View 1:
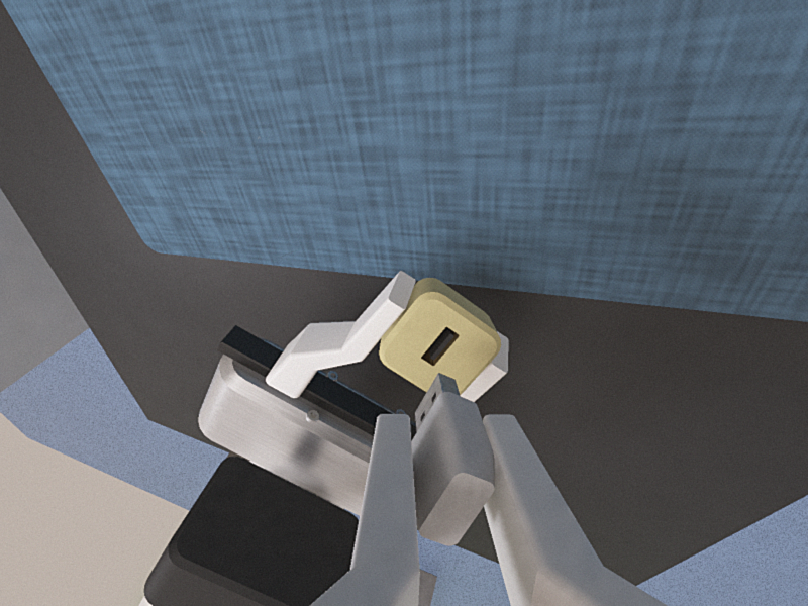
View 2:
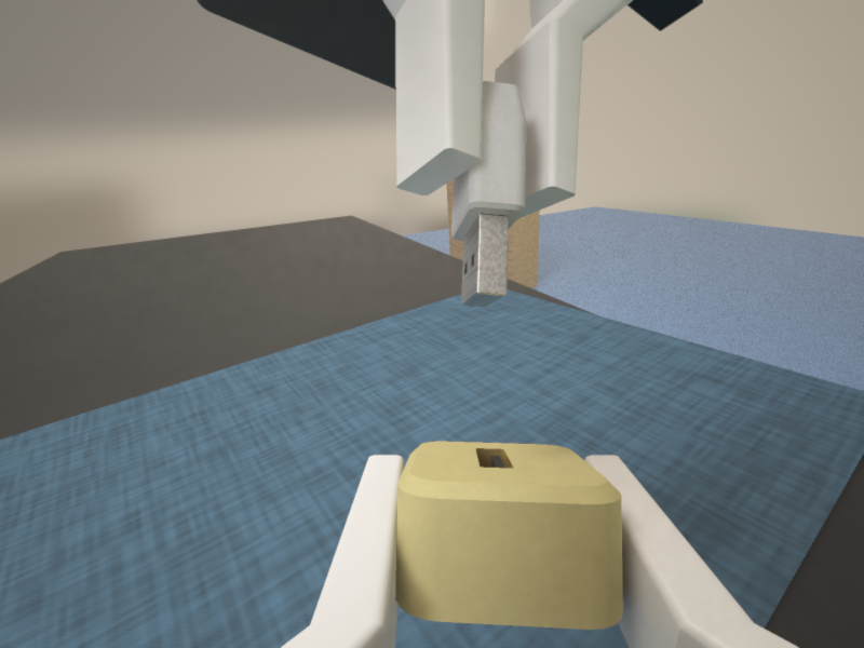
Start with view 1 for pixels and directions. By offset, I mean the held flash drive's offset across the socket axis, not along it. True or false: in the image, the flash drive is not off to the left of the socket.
False
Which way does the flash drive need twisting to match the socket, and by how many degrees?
Clockwise, 10°
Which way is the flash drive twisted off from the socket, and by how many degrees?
Counterclockwise, 10°
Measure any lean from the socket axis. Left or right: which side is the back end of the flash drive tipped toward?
Right
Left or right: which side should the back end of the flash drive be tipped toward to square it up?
Left
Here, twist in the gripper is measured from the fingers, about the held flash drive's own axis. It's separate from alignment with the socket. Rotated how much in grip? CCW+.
-25°
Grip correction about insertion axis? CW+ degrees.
-25°
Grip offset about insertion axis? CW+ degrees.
+25°
